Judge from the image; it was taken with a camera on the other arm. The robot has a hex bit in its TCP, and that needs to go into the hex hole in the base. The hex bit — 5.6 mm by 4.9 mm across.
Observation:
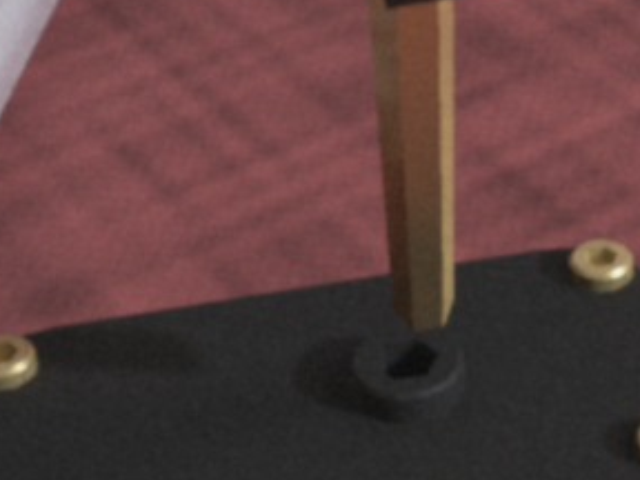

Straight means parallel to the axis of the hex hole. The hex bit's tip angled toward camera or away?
away

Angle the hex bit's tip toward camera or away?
toward

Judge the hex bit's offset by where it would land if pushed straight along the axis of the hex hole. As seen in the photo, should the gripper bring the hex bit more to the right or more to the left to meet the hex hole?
It should bring it more to the left.

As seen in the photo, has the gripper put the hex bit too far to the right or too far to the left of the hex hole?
It has put it too far to the right.

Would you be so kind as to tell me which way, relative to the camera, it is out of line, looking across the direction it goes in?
Toward the camera

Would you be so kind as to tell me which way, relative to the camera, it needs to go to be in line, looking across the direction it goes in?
Away from the camera

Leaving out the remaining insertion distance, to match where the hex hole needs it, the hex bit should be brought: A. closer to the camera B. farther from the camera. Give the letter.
B
